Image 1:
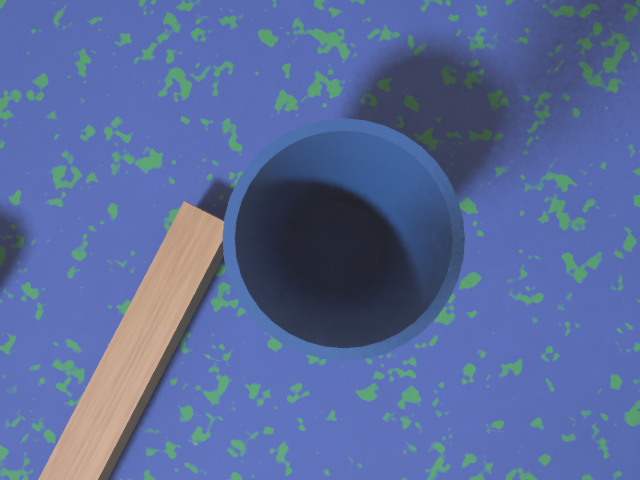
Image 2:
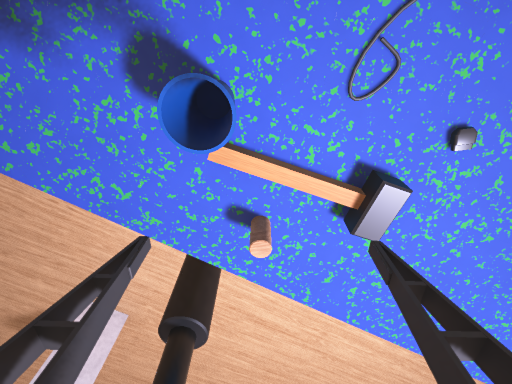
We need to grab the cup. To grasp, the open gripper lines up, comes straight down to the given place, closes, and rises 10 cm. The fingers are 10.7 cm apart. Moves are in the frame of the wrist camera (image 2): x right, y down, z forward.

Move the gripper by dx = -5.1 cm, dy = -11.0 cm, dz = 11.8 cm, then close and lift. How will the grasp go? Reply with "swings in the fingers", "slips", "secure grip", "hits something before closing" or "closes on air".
secure grip
